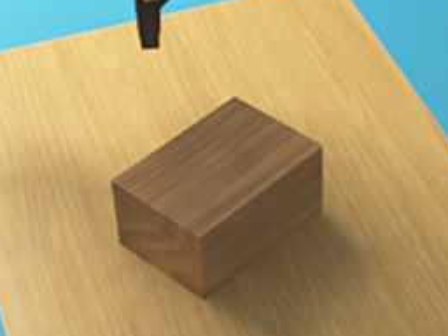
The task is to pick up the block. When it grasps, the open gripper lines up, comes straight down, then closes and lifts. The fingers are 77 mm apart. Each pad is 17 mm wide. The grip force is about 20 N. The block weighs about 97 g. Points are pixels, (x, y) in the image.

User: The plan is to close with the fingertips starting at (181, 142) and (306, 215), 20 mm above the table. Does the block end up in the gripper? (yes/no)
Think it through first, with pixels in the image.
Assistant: Way in: clear.
The fingers overlap it by 18 mm from their tips.
Width at the pads: 53 mm
Once gripped, the pads press on it head-on.
Weight: about 97 g
Center of mass: (220, 195), 14 mm horizontally from the middle of where it's gripped
The pads can hold that.
Answer: yes
